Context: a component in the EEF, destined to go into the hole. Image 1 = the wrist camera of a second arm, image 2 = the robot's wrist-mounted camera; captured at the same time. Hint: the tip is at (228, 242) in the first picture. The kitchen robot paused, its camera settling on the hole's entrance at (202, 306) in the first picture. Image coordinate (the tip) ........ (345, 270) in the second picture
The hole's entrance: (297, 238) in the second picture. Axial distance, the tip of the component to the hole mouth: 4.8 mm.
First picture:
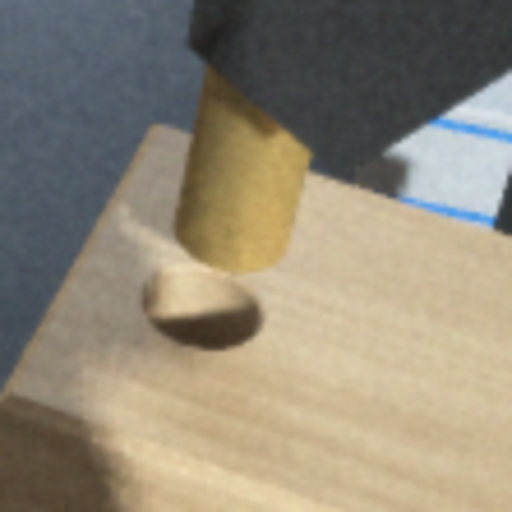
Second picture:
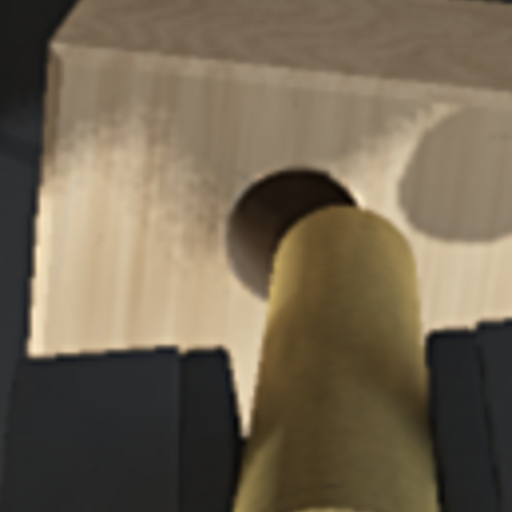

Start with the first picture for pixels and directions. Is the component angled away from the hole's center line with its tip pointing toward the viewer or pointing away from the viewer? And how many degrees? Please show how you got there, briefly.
Tip at (228, 242)
10 mm back along its center line: (249, 152)
If it were straight, that would be at (249, 149)
The difference has a component of 2.9 px toward the viewer
At about 7.54 px/mm, that's 2.9 / 7.54 = 0.4 mm
Its tail end leans asin(0.4 / 10) = 2° that way, so its tip points away from the viewer
Final answer: 2° away
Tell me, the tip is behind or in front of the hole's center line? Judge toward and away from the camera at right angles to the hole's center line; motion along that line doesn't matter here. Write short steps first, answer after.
The first picture: tip at (228, 242), hole at (202, 306)
The second picture: tip at (345, 270), hole at (297, 238)
Let g be the gap along the axis, d the offset away from the first picture's camera, and s the offset to the right in the first picture
s ≈ 1.0 mm
In the first picture it looks 5.7 mm out along the axis: 0.75 g + 0.66 d = 5.7
In the second picture it looks 3.3 mm across the axis (right is positive): 1.0 d + 0.04 s = 3.3
Solving: g = 4.7 mm, d = 3.3 mm
Final answer: Behind
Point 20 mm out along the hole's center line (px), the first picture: (244, 120)
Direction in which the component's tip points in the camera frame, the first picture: [-0.06, 0.76, 0.65]
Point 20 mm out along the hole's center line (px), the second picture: (297, 334)
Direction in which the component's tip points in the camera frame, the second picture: [0.06, -0.34, 0.94]
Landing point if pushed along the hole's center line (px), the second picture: (343, 249)
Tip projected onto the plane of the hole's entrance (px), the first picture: (219, 284)
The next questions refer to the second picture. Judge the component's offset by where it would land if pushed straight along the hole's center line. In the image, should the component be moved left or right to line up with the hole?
Left
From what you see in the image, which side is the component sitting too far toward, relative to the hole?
The right
